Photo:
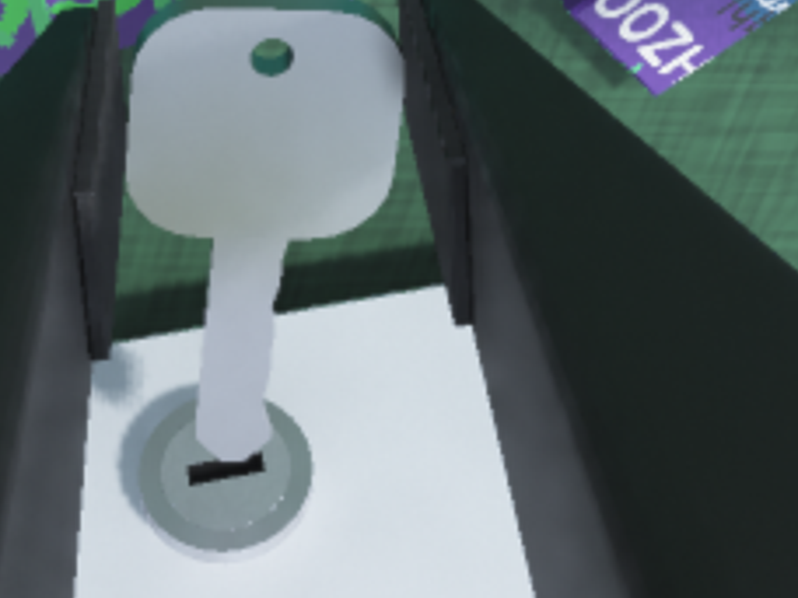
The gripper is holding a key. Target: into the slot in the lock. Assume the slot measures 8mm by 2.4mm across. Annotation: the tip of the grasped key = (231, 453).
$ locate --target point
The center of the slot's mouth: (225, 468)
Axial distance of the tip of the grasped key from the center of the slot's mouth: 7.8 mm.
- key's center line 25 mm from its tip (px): (251, 251)
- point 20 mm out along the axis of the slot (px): (219, 347)
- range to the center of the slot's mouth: 20.2 cm
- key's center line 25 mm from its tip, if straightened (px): (223, 291)
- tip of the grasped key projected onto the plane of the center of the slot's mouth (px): (233, 499)
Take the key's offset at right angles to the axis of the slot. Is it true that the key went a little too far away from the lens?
No
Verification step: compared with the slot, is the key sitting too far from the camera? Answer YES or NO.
NO
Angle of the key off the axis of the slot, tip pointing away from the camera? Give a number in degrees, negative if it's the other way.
-11
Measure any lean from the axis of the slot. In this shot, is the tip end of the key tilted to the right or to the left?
It's tilted to the left.
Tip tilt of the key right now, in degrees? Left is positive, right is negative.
+7°
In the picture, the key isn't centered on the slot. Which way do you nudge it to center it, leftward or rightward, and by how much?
Leftward, 0.7 mm
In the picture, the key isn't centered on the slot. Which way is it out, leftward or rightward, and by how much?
Rightward, 0.7 mm
